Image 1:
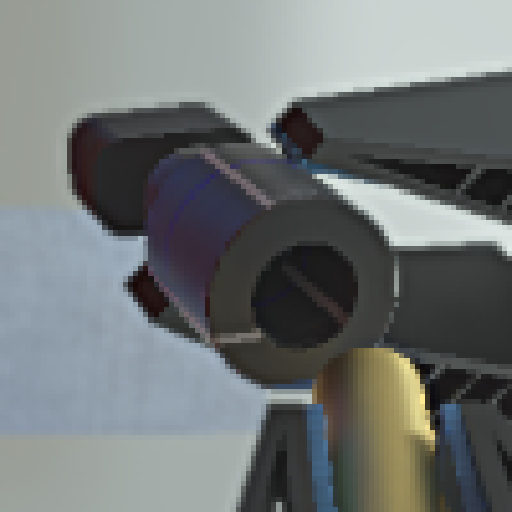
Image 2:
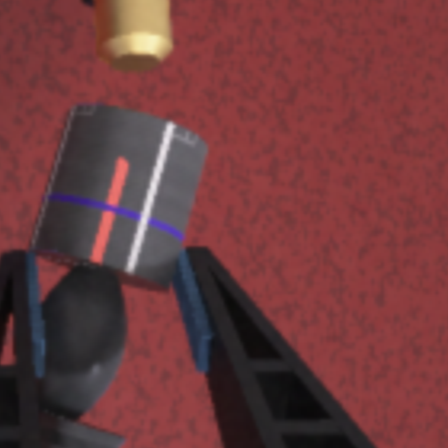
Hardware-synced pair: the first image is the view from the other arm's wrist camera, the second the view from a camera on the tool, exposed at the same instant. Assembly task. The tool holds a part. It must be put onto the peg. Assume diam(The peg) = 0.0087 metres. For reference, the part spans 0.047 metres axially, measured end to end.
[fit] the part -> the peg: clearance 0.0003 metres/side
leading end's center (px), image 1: (305, 296)
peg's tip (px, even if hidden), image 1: (365, 383)
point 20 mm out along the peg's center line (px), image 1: (346, 267)
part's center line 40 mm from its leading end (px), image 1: (162, 168)
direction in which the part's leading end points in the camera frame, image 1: [0.31, 0.31, -0.90]
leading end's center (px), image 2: (138, 128)
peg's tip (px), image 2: (135, 62)
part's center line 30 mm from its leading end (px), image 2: (67, 375)
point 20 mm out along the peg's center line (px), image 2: (146, 231)
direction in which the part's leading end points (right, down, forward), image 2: [0.29, -0.94, 0.17]
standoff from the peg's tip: 5.5 mm
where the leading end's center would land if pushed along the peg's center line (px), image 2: (135, 85)
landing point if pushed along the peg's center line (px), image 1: (309, 330)
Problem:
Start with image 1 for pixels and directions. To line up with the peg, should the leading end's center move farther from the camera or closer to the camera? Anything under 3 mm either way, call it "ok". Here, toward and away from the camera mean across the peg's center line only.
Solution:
farther
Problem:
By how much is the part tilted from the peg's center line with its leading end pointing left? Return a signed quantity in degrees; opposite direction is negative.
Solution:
-19
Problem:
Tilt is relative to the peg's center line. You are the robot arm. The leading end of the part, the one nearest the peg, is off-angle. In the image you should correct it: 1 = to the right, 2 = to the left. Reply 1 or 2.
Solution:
2
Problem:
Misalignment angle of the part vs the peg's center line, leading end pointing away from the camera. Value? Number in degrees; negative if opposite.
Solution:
-6
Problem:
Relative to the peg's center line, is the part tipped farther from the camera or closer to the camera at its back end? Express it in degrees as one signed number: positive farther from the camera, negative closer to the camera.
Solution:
6
